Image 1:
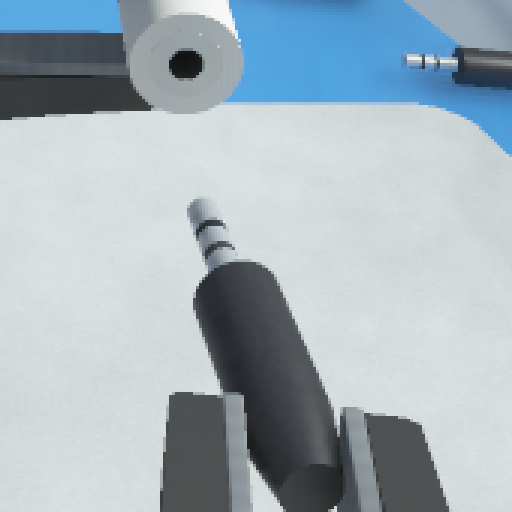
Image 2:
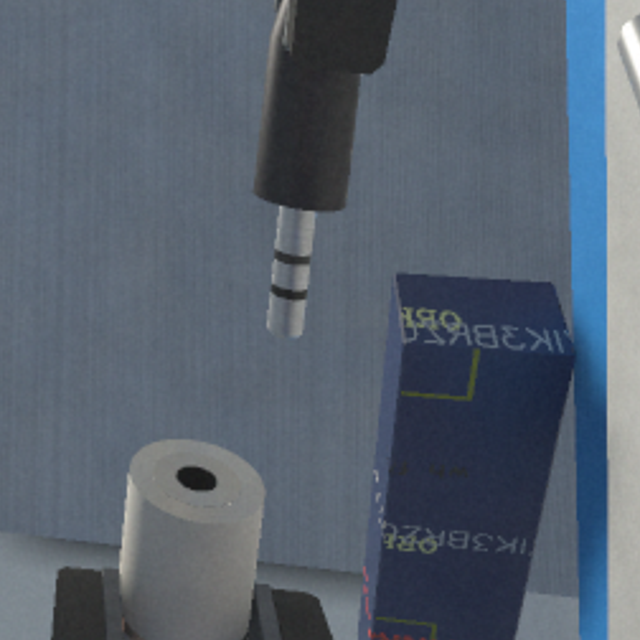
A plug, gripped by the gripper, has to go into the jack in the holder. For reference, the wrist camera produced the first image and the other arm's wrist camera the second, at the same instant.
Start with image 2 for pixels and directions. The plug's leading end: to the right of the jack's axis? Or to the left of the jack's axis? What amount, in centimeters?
right, 0.69 cm

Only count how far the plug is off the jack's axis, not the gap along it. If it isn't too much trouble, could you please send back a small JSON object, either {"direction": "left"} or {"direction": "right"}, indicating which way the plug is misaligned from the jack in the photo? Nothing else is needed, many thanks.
{"direction": "right"}

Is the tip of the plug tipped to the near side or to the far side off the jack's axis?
near side
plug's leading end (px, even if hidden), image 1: [200, 207]
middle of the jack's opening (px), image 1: [186, 64]
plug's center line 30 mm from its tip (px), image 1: [286, 425]
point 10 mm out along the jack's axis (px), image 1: [197, 113]
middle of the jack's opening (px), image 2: [196, 479]
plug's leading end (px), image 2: [284, 334]
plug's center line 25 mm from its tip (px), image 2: [311, 89]
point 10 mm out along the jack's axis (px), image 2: [206, 391]
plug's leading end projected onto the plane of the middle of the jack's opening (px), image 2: [264, 489]
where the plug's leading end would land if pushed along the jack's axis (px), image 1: [181, 115]
